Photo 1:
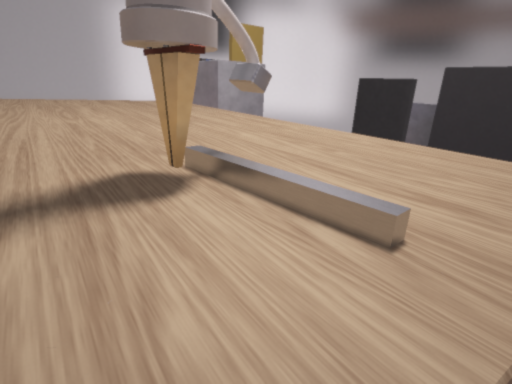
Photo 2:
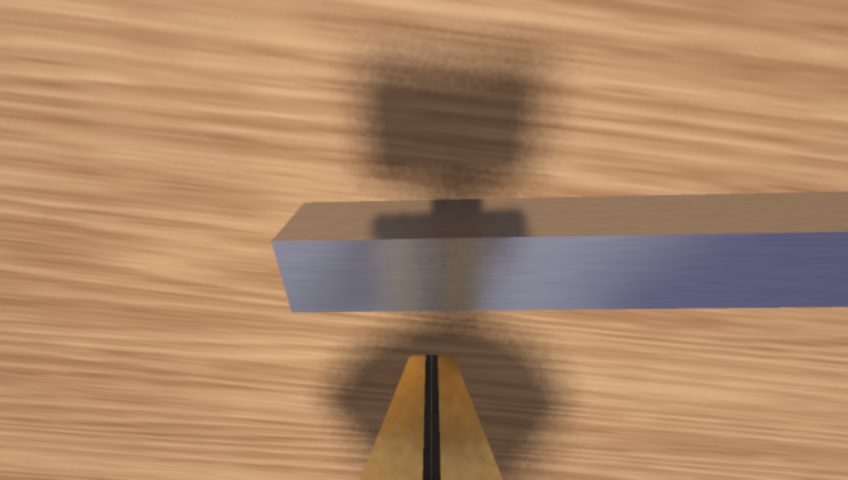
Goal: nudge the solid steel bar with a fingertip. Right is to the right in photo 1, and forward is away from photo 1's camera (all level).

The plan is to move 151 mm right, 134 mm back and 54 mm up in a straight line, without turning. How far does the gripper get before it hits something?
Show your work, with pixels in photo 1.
Path of the gripper's tip: (175, 166) to (373, 144)
Height above the table: 12 mm to 66 mm
Nothing is in the way.
Answer: All the way
